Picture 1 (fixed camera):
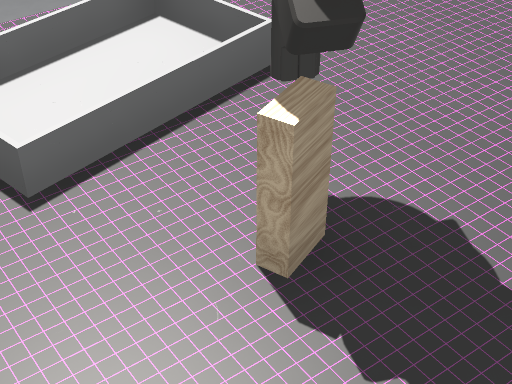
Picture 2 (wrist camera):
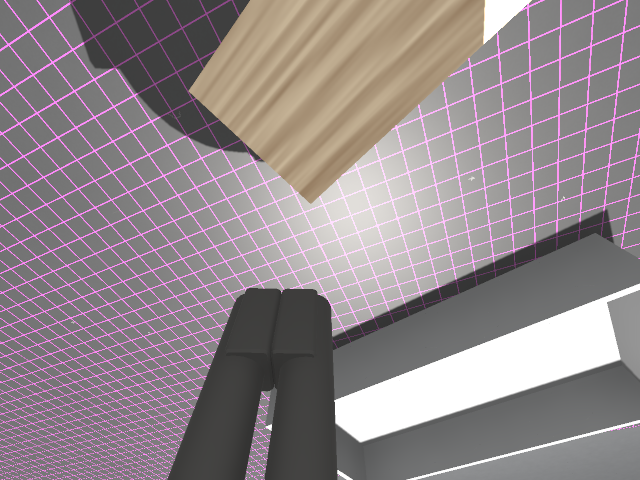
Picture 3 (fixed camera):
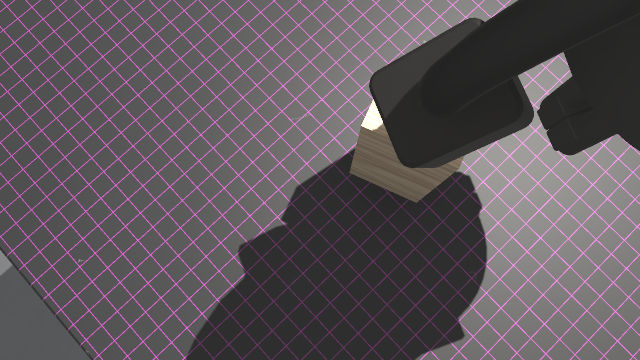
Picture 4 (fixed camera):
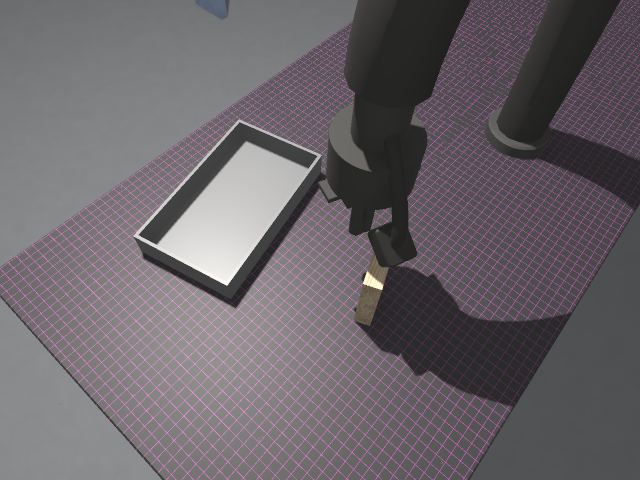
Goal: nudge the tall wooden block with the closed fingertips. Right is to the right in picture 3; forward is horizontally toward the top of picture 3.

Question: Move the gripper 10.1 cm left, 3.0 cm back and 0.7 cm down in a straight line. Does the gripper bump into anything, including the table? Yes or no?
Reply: Yes
